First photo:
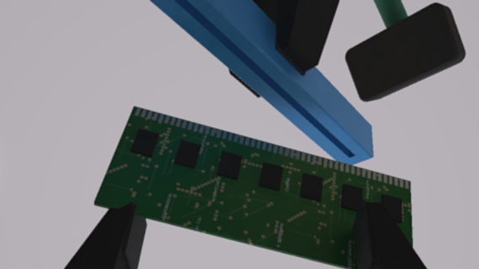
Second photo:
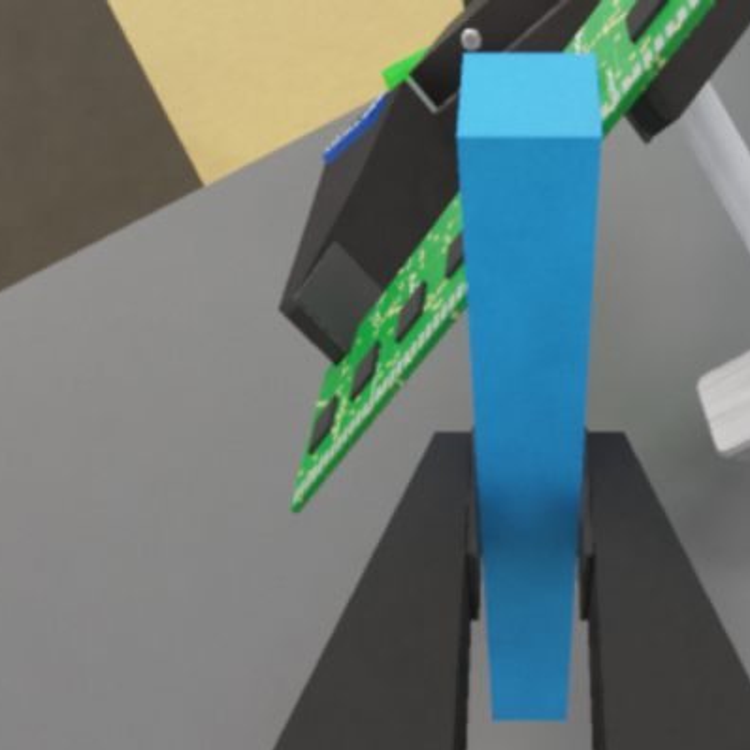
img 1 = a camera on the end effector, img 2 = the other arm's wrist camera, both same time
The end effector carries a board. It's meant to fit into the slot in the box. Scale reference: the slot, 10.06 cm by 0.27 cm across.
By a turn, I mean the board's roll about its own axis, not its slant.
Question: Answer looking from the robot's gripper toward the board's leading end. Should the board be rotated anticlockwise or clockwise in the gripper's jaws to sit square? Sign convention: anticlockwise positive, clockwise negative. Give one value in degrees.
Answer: 12
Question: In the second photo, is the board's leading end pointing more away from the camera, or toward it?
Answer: Toward
